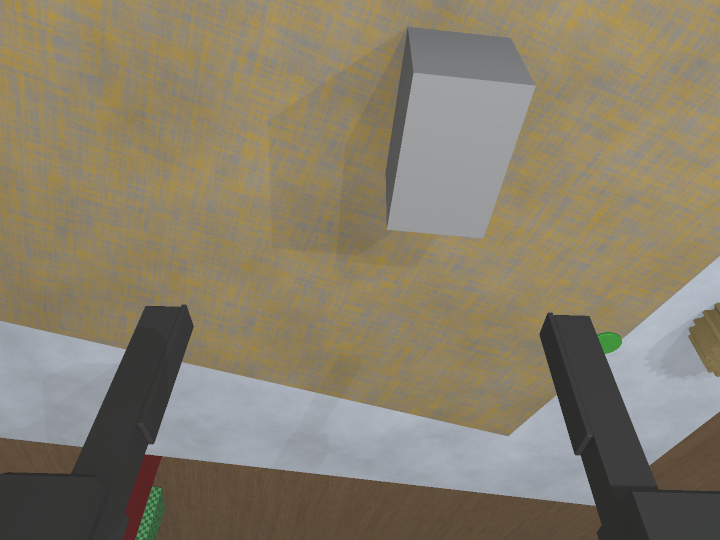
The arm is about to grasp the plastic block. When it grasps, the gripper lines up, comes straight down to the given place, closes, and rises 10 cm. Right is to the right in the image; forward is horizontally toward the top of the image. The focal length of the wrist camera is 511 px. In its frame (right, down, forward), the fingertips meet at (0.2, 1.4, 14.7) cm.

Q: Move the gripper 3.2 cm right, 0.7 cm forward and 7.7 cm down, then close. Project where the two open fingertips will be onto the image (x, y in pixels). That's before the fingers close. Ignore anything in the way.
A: (320, 154) and (583, 159)

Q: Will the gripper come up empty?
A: No.

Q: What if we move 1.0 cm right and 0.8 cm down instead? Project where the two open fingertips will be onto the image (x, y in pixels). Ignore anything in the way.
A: (232, 295) and (571, 302)

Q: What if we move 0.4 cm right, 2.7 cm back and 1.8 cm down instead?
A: (233, 327) and (522, 334)

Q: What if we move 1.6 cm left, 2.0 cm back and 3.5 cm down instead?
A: (184, 278) and (460, 284)

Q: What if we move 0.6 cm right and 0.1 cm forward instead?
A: (210, 313) and (564, 320)
